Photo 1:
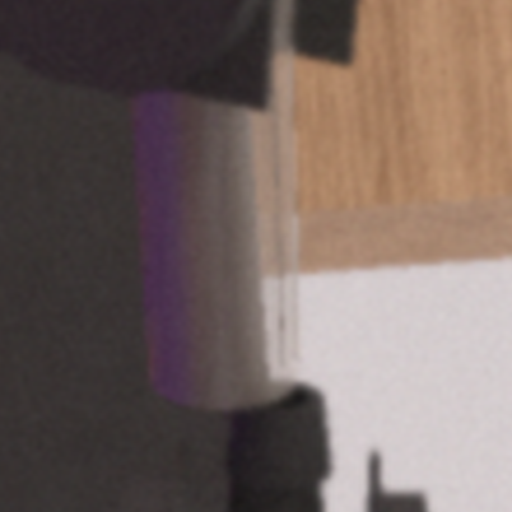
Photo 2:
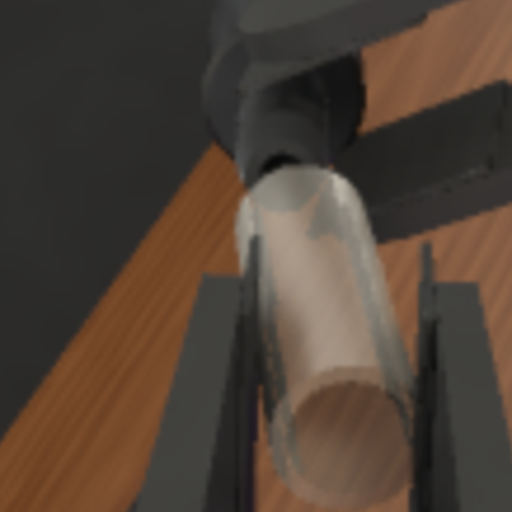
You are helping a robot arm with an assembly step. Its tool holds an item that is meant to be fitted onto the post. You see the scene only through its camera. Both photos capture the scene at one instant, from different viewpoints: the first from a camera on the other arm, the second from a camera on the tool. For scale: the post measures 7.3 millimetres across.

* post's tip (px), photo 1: x=282, y=397
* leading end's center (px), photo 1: x=225, y=376
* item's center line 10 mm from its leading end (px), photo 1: x=218, y=234
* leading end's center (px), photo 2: x=301, y=226
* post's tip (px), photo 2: x=282, y=176
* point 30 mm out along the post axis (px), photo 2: x=280, y=317
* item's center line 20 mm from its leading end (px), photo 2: x=324, y=331
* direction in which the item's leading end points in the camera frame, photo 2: [-0.09, -0.40, 0.91]
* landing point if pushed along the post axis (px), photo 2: x=301, y=221
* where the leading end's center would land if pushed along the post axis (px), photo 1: x=224, y=393
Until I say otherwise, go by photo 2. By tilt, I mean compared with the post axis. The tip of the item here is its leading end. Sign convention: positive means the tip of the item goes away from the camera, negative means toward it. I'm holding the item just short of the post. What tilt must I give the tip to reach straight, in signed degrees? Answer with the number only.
2
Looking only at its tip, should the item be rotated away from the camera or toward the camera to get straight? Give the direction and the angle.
Away from the camera, 2°
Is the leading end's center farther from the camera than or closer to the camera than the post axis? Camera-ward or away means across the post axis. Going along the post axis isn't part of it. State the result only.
farther
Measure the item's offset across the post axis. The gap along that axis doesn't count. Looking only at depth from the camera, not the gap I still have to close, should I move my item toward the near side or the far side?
Toward the near side.
